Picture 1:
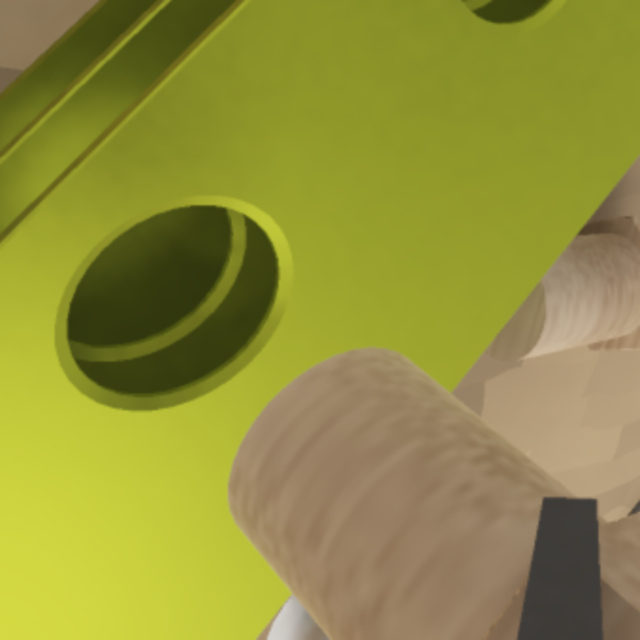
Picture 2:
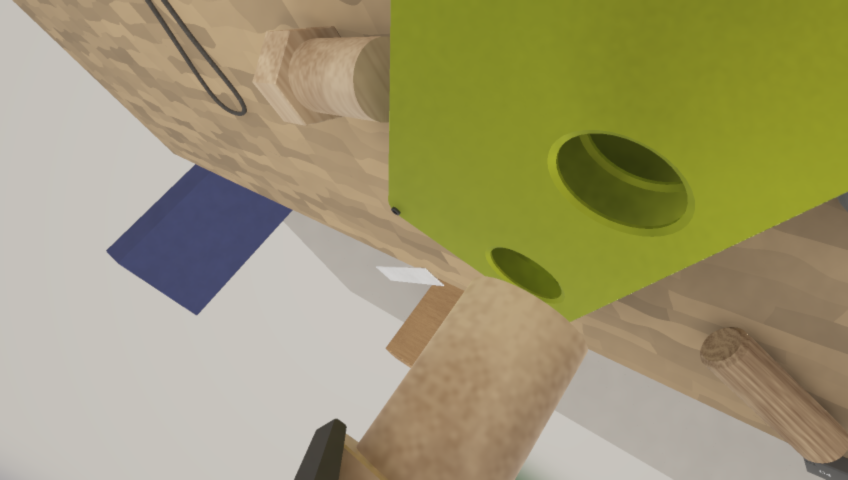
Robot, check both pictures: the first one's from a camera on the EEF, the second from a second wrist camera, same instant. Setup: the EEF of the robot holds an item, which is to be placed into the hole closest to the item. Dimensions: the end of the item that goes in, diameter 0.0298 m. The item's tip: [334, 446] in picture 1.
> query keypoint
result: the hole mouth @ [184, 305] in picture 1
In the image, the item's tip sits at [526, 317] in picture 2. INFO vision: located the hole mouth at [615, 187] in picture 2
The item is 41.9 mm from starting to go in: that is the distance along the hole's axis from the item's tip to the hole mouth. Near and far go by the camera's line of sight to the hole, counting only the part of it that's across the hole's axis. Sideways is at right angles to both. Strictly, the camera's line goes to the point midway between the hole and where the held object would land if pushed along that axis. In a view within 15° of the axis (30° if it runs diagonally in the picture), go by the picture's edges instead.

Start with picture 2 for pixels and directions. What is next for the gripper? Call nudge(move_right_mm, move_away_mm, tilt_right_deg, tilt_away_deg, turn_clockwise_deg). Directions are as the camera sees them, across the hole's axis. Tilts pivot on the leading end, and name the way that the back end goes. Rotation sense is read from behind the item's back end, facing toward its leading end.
nudge(1.0, -0.2, 0, 0, 0)
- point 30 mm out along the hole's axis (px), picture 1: [282, 400]
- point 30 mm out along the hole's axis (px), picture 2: [556, 279]
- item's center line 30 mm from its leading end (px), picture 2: [452, 433]
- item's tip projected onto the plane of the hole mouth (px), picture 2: [611, 185]
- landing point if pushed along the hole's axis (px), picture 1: [190, 306]
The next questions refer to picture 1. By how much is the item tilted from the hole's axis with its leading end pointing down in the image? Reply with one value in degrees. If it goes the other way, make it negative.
0
